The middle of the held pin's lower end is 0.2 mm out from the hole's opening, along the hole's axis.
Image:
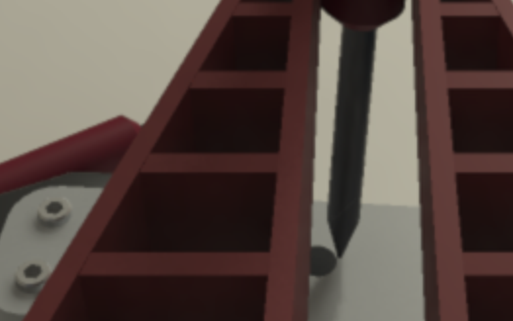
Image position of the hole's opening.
(317, 260)
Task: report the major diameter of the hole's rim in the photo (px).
39 px
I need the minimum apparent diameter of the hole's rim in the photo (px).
31 px
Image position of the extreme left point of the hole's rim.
(297, 259)
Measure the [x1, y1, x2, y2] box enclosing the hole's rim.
[297, 245, 336, 276]
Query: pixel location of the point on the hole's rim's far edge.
(318, 245)
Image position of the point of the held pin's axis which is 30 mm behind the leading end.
(358, 44)
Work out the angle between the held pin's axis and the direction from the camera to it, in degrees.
46°
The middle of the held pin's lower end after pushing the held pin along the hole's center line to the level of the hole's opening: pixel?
(339, 257)
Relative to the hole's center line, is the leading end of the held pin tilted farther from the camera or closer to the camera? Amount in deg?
closer, 3°
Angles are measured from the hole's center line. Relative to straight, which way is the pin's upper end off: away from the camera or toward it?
Its upper end is off away from the camera.
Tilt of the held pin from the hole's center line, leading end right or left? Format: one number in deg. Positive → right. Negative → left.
0
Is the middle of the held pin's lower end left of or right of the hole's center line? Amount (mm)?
right, 2.6 mm
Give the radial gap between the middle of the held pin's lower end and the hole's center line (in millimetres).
2.7 mm
